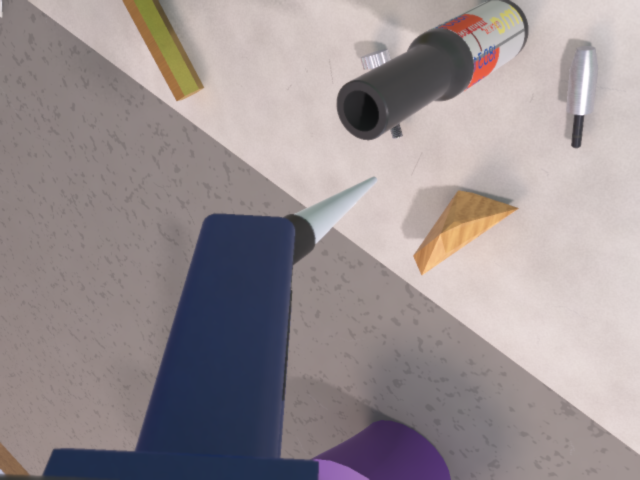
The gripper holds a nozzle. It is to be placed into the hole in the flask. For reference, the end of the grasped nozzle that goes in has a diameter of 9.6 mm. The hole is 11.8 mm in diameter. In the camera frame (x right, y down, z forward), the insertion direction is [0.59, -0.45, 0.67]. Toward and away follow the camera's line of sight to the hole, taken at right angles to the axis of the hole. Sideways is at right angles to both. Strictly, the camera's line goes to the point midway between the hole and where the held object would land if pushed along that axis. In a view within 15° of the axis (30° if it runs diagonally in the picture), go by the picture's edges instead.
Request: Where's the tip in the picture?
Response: (374, 179)

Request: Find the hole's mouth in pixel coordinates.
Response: (361, 111)

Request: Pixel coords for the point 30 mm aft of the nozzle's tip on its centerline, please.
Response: (313, 222)

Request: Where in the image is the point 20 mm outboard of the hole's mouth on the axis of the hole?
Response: (317, 136)

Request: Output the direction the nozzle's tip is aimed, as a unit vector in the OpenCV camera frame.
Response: [0.57, -0.43, 0.70]

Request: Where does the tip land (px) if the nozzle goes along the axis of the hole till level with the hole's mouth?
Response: (377, 176)

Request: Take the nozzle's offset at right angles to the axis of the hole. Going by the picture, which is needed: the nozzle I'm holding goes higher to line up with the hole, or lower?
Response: higher

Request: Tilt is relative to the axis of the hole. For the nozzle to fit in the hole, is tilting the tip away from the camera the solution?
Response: No

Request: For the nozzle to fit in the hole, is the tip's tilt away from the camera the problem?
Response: Yes

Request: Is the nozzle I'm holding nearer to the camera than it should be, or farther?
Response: It's farther than it should be.
